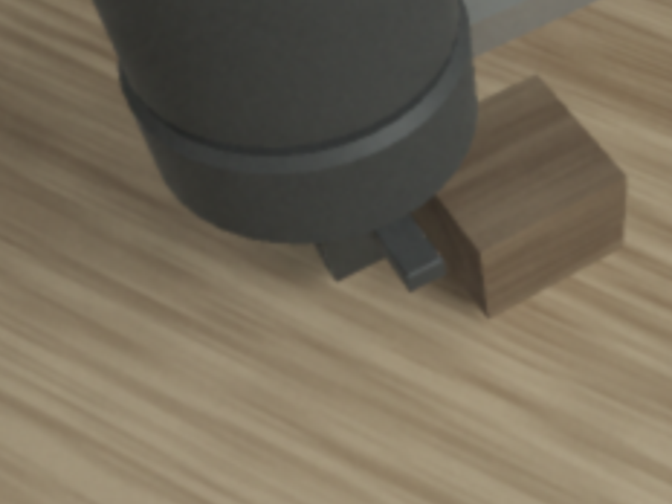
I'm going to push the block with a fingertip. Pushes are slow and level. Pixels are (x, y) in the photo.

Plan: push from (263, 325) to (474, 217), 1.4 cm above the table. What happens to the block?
It slides along with almost no turn.
